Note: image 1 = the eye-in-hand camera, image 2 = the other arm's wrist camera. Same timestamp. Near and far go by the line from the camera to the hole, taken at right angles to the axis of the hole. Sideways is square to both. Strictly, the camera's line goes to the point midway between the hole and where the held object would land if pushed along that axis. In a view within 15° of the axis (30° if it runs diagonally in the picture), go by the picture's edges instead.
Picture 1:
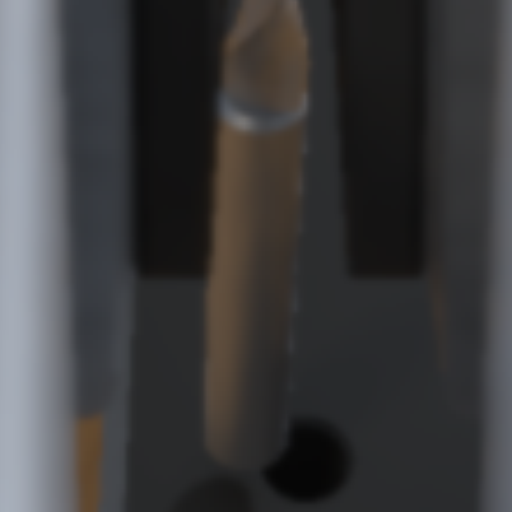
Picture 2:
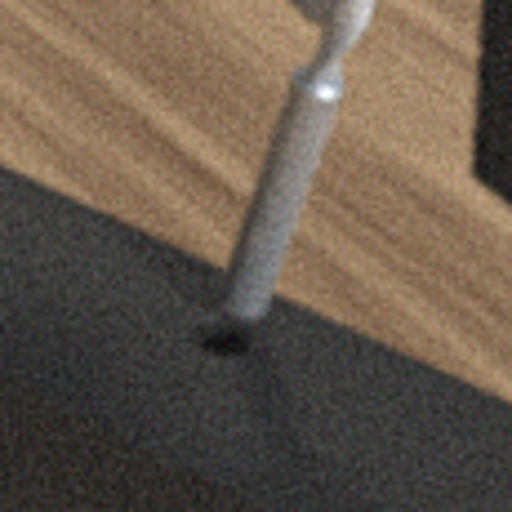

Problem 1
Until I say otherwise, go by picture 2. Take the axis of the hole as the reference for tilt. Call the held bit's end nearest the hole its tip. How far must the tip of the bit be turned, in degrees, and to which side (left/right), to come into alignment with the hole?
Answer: 3.6 degrees, right

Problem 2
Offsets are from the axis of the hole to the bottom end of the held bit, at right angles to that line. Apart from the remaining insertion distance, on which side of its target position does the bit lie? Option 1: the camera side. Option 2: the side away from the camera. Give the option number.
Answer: 2

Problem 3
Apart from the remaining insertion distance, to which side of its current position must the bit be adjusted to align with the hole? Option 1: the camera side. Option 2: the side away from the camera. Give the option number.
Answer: 1

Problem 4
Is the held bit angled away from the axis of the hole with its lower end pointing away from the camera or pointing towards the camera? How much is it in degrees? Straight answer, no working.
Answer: Away, 3.2°

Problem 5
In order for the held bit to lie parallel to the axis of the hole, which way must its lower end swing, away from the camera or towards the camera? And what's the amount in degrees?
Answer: Towards, 3.2°
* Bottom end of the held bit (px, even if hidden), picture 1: [245, 440]
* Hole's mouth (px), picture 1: [304, 459]
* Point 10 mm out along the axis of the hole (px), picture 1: [305, 348]
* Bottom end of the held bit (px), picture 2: [240, 305]
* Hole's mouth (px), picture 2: [220, 336]
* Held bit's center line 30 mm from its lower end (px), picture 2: [333, 38]
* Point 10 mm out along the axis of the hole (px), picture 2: [243, 245]
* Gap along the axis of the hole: 1.7 mm
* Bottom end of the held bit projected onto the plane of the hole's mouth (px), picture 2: [236, 320]
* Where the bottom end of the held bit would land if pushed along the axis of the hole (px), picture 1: [245, 458]
